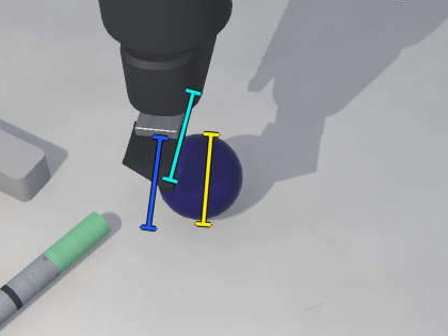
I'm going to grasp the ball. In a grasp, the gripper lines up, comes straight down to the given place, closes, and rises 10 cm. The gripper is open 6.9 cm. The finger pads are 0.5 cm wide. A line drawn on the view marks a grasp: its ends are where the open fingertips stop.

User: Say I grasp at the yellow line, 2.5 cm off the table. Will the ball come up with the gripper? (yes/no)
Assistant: yes
